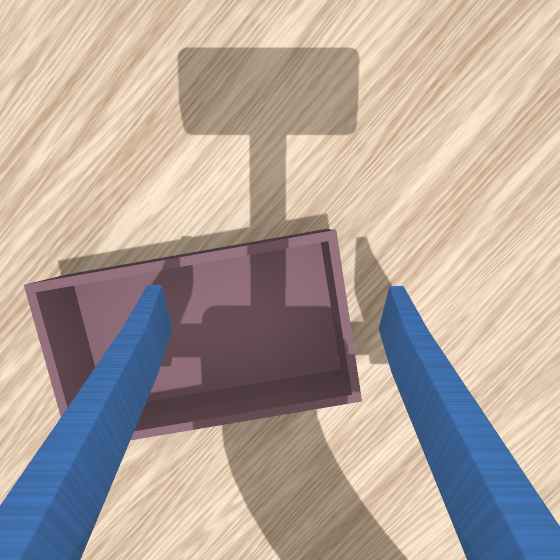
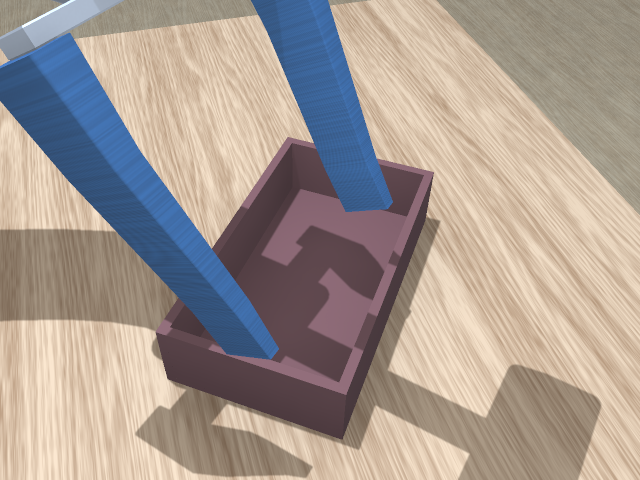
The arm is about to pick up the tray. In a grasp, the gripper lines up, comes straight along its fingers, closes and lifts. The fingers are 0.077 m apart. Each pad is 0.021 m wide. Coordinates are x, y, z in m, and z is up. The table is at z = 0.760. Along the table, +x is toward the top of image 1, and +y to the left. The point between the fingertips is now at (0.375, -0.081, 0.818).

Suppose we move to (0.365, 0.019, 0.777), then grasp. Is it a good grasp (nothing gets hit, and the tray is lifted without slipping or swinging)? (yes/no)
yes

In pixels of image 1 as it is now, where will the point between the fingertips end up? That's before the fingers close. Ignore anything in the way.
(61, 309)

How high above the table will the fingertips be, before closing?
0.017 m
